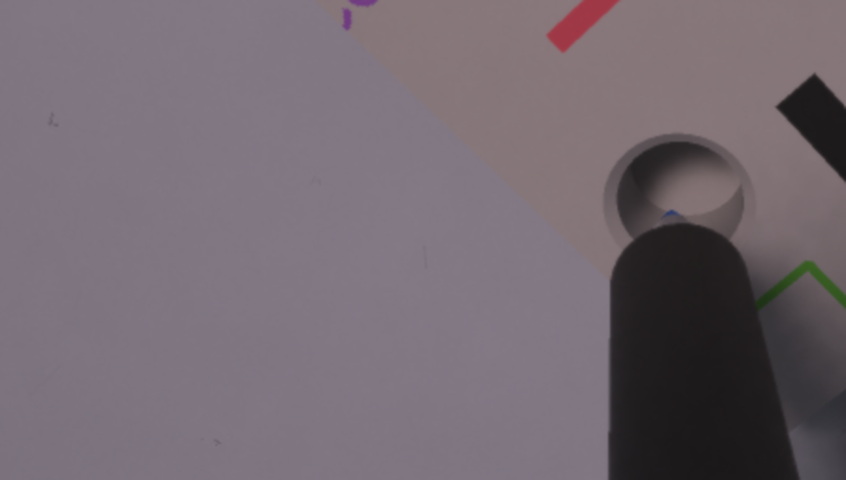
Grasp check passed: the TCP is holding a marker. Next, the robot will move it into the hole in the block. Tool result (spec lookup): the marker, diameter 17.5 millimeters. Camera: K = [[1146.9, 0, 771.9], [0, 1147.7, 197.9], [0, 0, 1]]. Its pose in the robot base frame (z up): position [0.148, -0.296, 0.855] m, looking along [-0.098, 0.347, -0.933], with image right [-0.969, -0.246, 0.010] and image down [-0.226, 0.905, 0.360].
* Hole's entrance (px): (679, 206)
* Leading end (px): (671, 215)
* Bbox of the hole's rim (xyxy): [615, 145, 743, 264]
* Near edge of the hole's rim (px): (690, 146)
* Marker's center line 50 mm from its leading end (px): (693, 397)
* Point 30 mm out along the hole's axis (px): (664, 290)
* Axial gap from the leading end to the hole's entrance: 11.7 mm
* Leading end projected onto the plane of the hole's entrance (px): (677, 187)
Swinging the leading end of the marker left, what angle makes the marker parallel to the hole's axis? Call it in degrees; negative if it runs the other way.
-7
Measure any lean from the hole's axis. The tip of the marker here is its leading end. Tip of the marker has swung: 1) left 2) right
1
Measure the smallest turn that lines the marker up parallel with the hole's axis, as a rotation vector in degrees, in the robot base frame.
[-1, 7, 0]
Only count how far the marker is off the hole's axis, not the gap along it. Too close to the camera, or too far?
Too close.
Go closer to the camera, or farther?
Farther.
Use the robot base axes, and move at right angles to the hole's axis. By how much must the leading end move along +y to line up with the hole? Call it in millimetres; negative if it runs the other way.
3.0
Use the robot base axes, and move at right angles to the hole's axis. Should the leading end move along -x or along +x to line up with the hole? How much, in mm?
-x, 1.1 mm
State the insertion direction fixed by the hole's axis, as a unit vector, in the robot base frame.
[0.00, 0.00, -1.00]
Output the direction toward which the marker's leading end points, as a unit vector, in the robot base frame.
[0.11, 0.02, -0.99]
